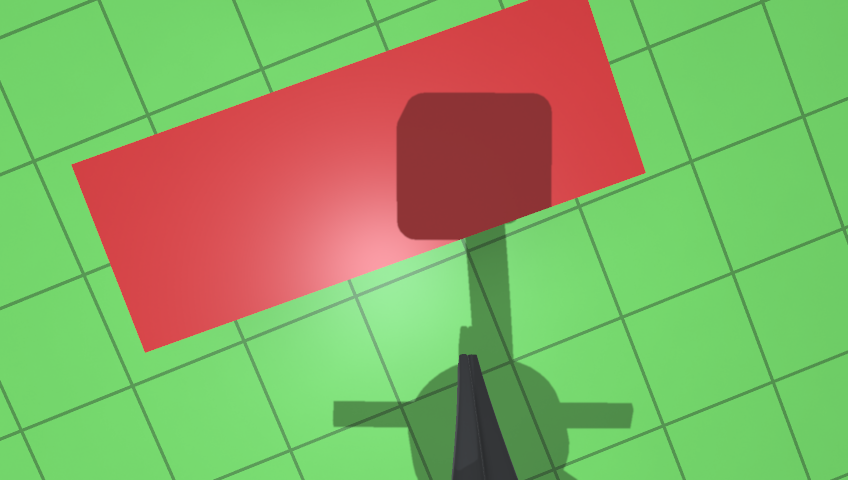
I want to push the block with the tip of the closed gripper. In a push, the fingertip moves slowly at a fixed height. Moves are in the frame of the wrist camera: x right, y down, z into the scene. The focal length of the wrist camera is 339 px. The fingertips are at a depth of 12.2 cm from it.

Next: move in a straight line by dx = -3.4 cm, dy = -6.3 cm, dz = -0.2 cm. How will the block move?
It slides along with almost no turn.

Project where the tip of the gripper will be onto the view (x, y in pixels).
(372, 185)

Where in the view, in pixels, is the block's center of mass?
(371, 179)

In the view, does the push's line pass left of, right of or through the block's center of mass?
Through it

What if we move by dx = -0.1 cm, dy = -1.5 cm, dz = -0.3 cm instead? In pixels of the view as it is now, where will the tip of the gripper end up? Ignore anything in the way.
(466, 320)

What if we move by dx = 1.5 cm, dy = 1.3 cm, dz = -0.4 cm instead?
(512, 402)
